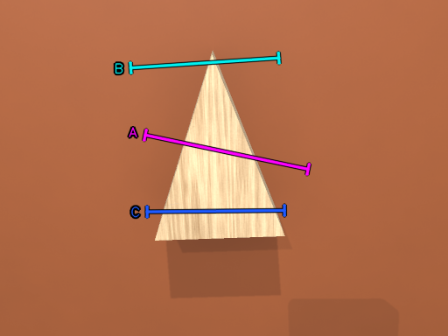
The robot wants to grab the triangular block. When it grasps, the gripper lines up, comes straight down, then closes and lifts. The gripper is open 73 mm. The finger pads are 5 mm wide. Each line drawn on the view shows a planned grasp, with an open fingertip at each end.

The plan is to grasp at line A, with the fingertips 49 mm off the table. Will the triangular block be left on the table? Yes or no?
Yes
